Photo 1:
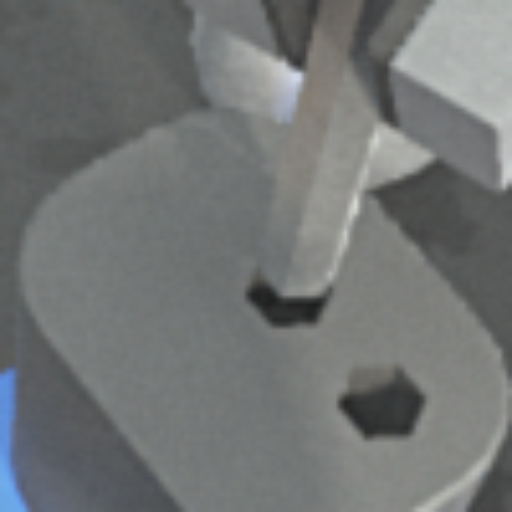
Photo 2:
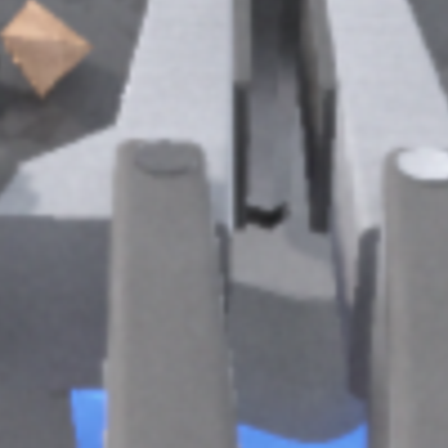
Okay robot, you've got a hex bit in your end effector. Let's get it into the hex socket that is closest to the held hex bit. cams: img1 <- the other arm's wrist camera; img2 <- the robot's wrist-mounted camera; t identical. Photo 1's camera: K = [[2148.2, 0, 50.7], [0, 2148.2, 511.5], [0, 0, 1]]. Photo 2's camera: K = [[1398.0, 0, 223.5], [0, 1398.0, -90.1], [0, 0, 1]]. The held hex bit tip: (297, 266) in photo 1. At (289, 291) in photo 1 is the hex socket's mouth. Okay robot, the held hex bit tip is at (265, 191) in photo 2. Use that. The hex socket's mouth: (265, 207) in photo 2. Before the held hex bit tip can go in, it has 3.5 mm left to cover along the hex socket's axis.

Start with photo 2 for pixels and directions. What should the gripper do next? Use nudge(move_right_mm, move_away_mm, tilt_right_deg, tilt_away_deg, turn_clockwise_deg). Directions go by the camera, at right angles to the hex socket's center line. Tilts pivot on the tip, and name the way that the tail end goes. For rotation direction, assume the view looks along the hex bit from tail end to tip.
nudge(0.0, 0.1, 0, 0, 0)
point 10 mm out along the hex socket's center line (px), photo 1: (308, 221)
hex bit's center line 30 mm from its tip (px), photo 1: (366, 17)
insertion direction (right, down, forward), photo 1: [-0.04, 0.40, 0.91]
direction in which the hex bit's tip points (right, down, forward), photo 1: [-0.04, 0.40, 0.91]
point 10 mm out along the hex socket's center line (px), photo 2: (267, 158)
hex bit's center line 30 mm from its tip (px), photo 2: (273, 24)
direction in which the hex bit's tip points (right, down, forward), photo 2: [-0.01, 0.74, 0.67]
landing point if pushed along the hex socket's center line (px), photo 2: (264, 208)
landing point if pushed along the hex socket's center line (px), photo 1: (290, 290)
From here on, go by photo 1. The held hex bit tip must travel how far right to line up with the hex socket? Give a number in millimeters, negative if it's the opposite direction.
-0.1
